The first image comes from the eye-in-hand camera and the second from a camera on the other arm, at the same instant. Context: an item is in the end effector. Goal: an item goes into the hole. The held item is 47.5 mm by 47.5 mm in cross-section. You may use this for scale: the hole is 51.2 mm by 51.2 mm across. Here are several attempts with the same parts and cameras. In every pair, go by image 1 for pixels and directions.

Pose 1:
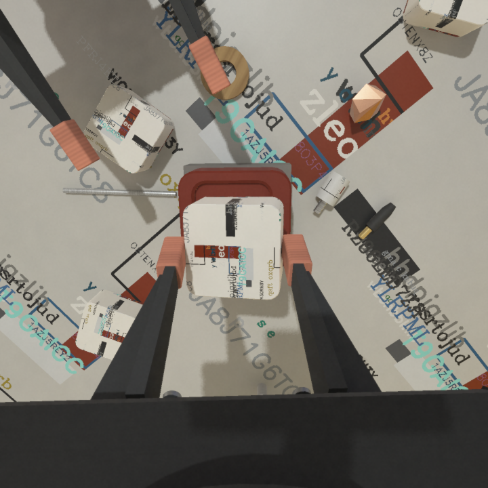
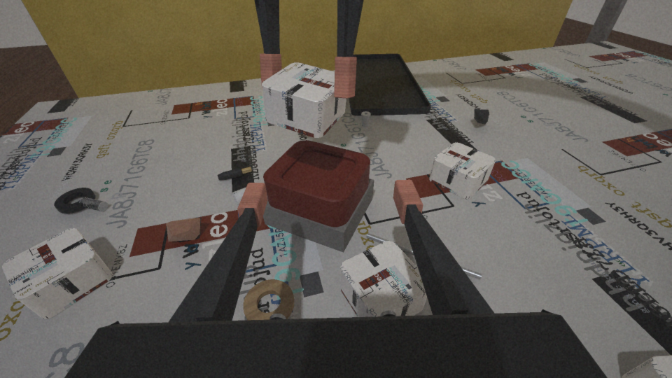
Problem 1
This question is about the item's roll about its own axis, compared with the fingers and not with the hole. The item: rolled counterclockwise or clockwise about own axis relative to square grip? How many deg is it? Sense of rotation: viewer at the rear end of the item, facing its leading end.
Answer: 0°

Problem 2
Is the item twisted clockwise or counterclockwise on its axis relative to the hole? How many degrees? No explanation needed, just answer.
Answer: 0°

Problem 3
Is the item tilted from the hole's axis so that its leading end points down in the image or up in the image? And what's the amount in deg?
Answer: Down, 1°

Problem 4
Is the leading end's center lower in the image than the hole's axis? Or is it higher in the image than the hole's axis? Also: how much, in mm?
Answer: Higher, 0.3 mm
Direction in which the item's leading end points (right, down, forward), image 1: [0.16, -0.26, 0.95]

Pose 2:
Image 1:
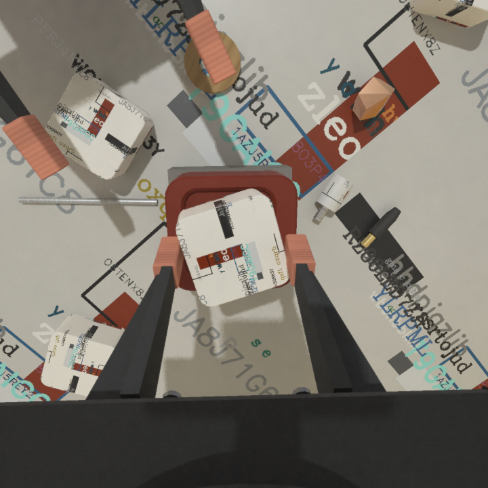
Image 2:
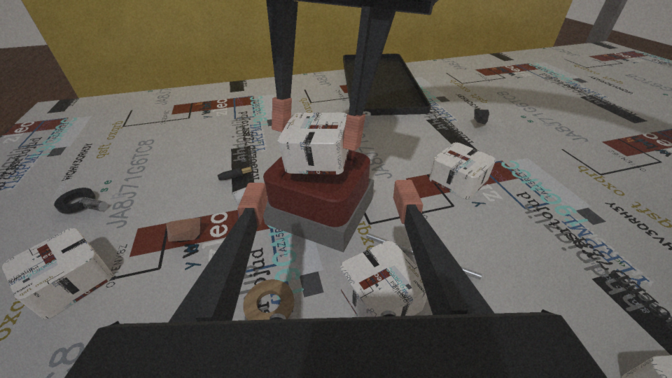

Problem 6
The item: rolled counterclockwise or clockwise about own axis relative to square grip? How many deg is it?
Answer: Counterclockwise, 15°

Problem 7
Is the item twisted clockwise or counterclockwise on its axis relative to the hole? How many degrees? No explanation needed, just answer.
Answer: Counterclockwise, 15°

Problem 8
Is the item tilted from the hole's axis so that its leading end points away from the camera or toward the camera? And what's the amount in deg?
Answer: Away, 1°

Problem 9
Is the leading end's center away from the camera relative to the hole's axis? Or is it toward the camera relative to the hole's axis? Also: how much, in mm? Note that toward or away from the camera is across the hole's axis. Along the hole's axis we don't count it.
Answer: Toward, 0.2 mm
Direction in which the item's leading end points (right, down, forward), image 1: [-0.12, -0.26, 0.96]

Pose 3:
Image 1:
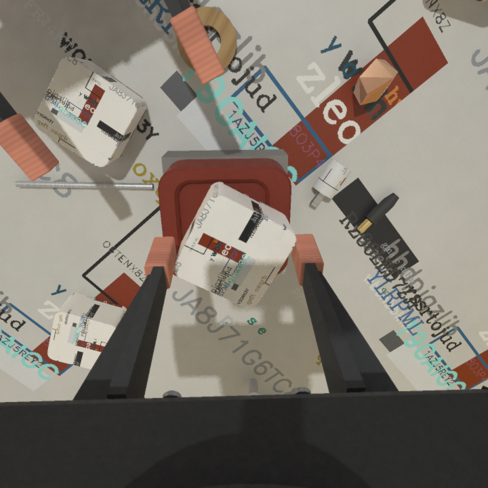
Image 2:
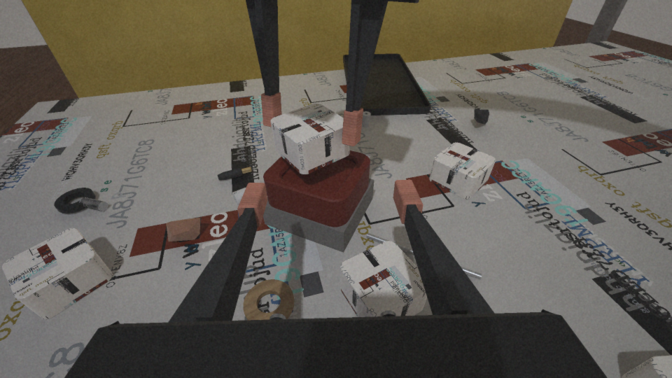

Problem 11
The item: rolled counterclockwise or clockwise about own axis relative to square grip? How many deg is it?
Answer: Clockwise, 29°

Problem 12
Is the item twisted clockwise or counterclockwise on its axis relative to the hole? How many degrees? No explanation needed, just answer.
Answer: Clockwise, 29°

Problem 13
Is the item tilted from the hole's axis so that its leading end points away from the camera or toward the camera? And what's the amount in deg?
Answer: Away, 1°

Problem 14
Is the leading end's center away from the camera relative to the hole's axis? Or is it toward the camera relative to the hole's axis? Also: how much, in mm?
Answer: Away, 0.2 mm
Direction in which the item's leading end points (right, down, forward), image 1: [-0.04, -0.38, 0.92]

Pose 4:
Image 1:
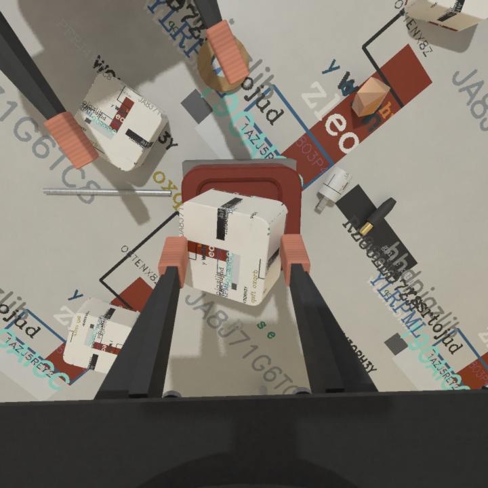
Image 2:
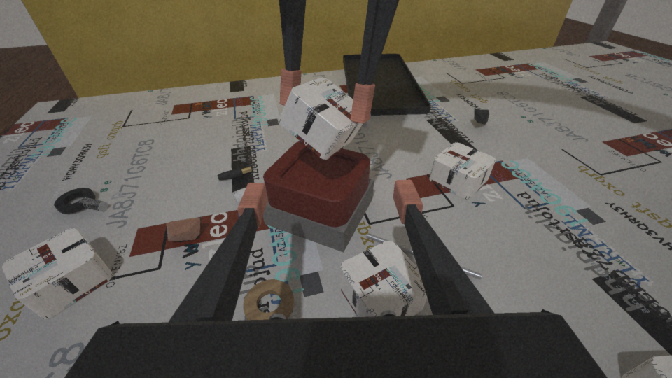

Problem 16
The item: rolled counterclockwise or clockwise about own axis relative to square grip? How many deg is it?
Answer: Clockwise, 5°

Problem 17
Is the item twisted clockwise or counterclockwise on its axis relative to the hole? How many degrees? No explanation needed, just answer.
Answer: Clockwise, 6°

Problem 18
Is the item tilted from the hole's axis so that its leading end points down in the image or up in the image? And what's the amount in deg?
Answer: Up, 6°

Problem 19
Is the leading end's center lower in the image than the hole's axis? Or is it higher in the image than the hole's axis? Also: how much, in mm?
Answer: 0.0 mm
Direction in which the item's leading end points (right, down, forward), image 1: [0.41, -0.37, 0.84]

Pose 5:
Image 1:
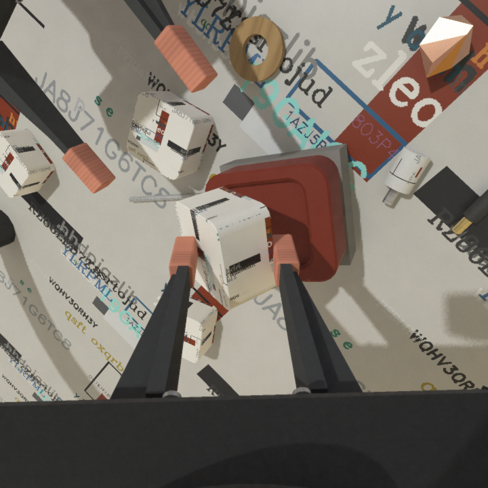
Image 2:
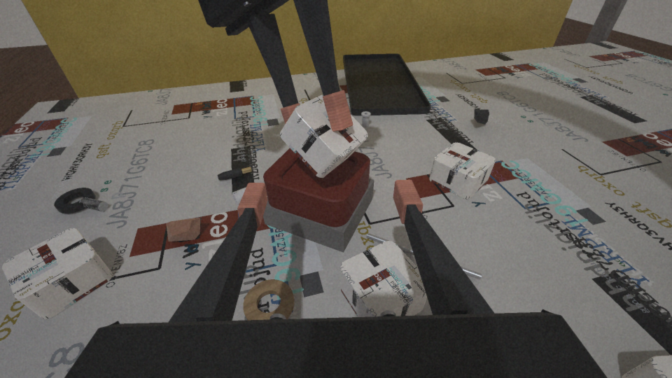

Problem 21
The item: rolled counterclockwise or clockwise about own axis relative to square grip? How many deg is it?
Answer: Counterclockwise, 13°

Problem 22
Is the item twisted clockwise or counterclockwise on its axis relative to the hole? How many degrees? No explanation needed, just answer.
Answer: Clockwise, 9°

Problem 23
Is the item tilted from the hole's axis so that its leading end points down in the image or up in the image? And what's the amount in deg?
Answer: Up, 8°

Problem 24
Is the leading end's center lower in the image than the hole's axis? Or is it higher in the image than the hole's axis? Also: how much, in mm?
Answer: Higher, 3.2 mm
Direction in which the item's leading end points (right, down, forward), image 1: [0.84, -0.34, 0.42]
